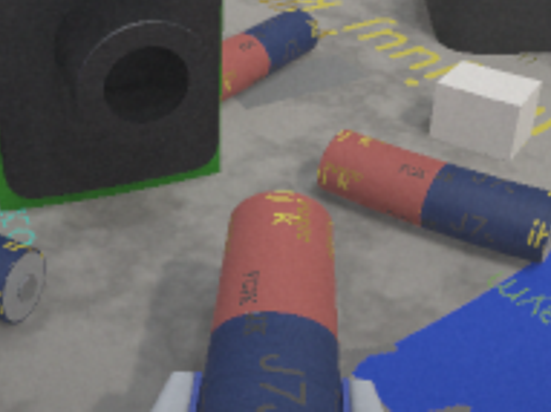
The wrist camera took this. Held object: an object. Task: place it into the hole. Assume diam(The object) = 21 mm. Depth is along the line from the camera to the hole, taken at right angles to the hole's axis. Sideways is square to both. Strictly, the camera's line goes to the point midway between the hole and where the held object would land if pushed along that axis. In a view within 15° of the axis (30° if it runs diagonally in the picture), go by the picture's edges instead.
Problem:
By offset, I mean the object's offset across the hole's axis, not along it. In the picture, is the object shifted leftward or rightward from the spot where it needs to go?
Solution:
It's shifted rightward.

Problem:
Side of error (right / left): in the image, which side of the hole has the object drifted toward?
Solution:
Right

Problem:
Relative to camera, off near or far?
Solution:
Far

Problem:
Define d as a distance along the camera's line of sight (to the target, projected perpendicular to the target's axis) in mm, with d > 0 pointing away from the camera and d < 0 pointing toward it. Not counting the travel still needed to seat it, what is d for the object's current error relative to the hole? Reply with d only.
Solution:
19.6

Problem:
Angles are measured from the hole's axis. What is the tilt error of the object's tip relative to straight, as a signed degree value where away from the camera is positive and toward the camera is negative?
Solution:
+18°

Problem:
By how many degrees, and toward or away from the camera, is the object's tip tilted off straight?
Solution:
18 degrees, away from the camera.

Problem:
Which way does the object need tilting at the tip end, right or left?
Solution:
Left
